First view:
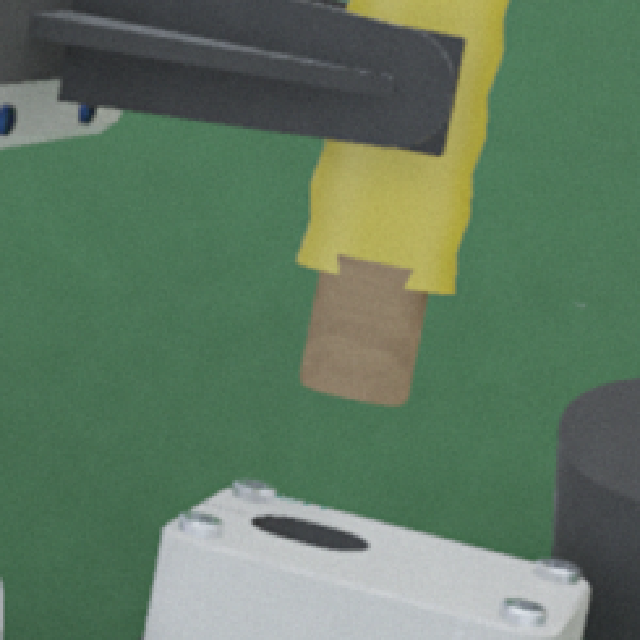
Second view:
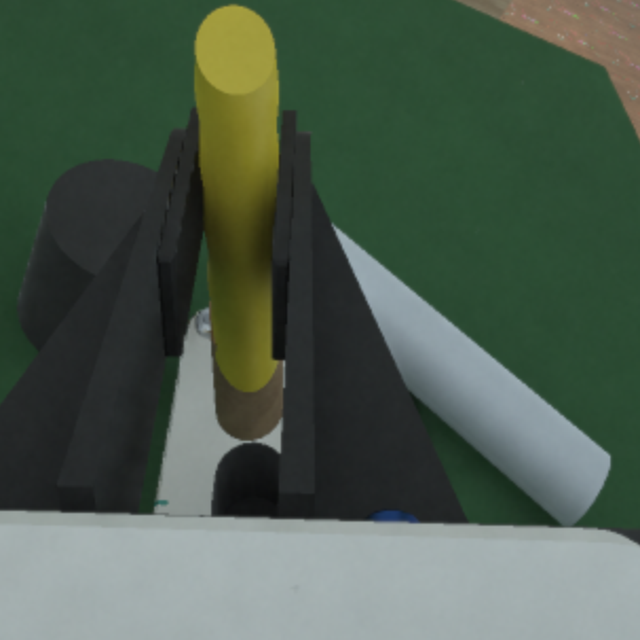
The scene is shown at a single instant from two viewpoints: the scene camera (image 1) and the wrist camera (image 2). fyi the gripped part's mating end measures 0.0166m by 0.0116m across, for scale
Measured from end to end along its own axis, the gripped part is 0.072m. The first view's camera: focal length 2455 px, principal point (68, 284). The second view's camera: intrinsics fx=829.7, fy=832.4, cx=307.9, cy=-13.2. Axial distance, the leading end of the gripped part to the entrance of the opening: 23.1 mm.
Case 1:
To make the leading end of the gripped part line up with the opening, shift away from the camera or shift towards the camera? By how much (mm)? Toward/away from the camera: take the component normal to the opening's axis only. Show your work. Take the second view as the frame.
The second view: tip at (248, 397), opening at (250, 491)
The first view: tip at (352, 391), opening at (310, 533)
Let g be the gap along the axis, d the offset away from the second view's camera, and s the offset to the right in the second view
s ≈ -0.1 mm
In the second view it looks 13.9 mm out along the axis: 0.51 g + 0.86 d = 13.9
In the first view it looks 22.2 mm out along the axis: 0.97 g - 0.04 d - 0.26 s = 22.2
Solving: g = 23.0 mm, d = 2.5 mm
Answer: Towards, 2.5 mm
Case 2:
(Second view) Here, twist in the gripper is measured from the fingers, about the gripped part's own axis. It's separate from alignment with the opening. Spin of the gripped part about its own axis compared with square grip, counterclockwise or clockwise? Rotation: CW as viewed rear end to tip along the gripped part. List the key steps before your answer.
Across its tip, its midline runs from (216, 401) to (280, 394)
Square in the fingers, that would run from (217, 397) to (280, 398)
So it's rolled about 9° counterclockwise
Answer: Counterclockwise
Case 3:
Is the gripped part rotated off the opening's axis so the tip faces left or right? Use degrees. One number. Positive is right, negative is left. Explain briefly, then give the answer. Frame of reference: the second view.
Tip at (248, 397)
50 mm back along its center line: (240, 173)
If it were straight, that would be at (244, 173)
The difference has a component of 4.7 px left
At about 6.9 px/mm, that's 4.7 / 6.9 = 0.7 mm
Its rear end leans asin(0.7 / 50) = 1° that way, so its tip points right
Answer: 1
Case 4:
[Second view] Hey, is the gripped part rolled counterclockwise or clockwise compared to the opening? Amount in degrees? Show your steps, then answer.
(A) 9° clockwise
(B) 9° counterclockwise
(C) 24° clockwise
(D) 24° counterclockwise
Across its tip, its midline runs from (216, 401) to (280, 394)
Matched to the opening, that would run from (217, 397) to (280, 398)
So it's rolled about 9° counterclockwise
Answer: B
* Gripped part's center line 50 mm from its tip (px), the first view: (416, 65)
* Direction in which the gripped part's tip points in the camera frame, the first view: [-0.17, 0.97, 0.17]
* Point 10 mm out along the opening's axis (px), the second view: (249, 457)
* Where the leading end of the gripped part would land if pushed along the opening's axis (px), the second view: (249, 478)
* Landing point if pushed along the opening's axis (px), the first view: (325, 536)
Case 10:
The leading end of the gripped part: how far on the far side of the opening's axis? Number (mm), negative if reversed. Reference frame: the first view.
-0.3
